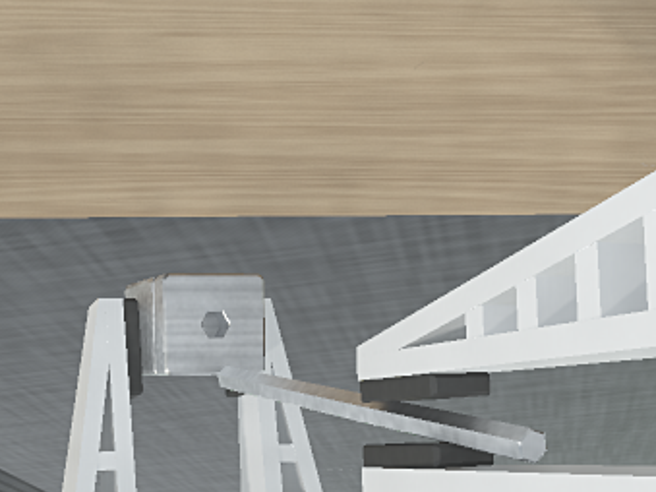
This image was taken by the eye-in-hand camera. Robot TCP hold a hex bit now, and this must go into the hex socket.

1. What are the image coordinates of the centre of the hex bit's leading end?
x=227, y=377

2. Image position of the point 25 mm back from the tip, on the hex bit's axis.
x=311, y=396

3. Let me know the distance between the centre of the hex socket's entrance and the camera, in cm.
17.8 cm

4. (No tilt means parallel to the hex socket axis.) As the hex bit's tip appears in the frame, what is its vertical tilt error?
Tip tilted up

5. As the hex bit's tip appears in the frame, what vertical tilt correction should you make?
Tip tilted down

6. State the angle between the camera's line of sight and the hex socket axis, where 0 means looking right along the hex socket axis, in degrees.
17

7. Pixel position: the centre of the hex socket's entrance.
x=215, y=324

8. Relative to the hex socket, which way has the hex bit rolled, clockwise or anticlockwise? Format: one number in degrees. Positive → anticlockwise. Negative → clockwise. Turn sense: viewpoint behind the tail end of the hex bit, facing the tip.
-17

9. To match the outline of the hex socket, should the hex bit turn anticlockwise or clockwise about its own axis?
Anticlockwise

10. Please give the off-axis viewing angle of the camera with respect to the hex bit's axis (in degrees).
25

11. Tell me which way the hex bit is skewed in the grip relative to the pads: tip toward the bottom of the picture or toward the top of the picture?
Up

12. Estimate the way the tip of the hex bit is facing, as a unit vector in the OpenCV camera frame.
[-0.45, -0.10, 0.89]

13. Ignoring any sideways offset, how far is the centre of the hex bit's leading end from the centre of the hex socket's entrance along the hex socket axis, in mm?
2 mm

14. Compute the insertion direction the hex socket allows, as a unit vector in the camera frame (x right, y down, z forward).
[-0.34, -0.01, 0.94]

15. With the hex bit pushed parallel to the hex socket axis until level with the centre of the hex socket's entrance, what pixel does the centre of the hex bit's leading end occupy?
x=224, y=377

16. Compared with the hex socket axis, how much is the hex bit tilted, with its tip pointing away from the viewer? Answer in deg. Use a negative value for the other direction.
-6

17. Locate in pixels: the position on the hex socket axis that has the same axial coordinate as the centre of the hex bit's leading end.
x=219, y=323
